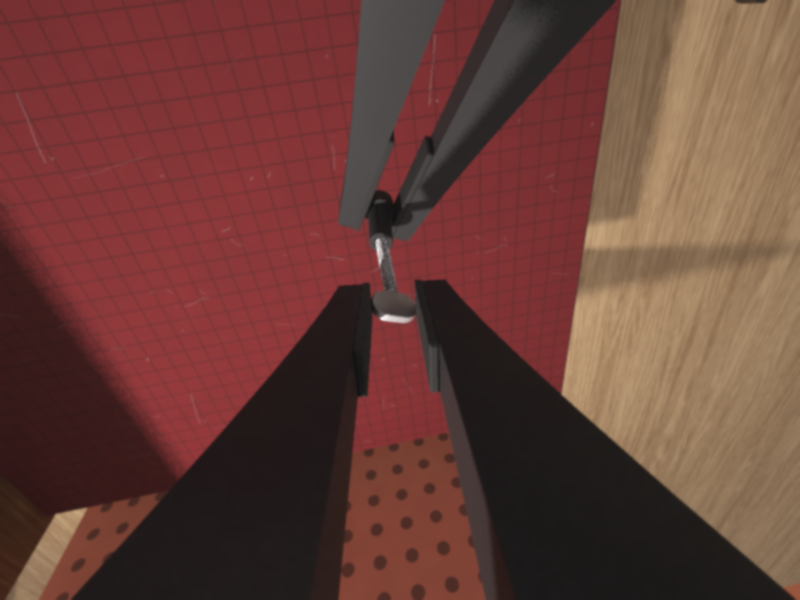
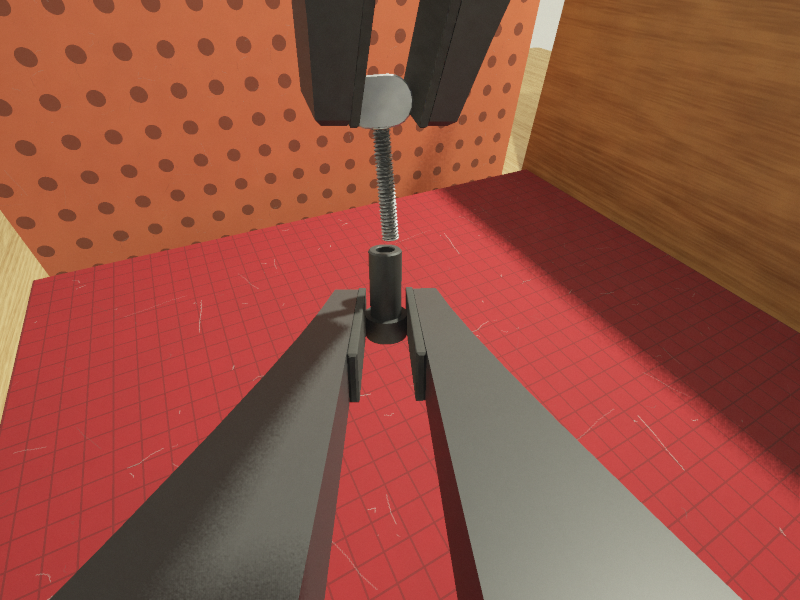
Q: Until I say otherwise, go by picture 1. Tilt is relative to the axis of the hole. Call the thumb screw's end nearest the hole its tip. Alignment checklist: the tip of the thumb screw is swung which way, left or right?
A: left
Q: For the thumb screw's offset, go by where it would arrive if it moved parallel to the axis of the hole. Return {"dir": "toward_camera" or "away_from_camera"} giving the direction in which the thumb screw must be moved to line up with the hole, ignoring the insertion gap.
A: {"dir": "away_from_camera"}
